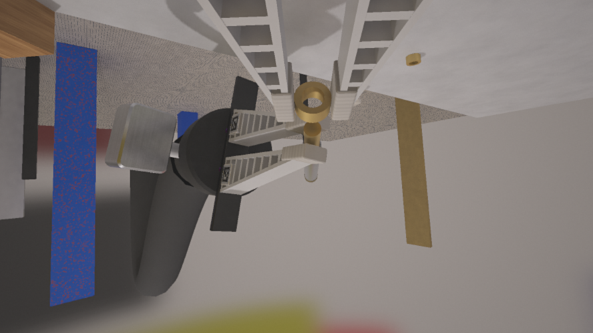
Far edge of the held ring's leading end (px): [312, 92]
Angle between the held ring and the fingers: 0°
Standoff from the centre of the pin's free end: 11.4 mm
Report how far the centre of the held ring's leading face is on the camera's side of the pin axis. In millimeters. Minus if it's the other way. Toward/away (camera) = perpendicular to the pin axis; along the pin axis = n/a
-6.0
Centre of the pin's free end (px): [312, 128]
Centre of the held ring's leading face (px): [312, 107]
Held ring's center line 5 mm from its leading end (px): [312, 101]
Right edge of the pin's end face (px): [321, 128]
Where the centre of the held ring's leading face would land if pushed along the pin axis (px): [312, 117]
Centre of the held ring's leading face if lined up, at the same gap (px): [312, 119]
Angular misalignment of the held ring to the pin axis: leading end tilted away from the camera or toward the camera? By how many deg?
Toward, 4°
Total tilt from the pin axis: 4°
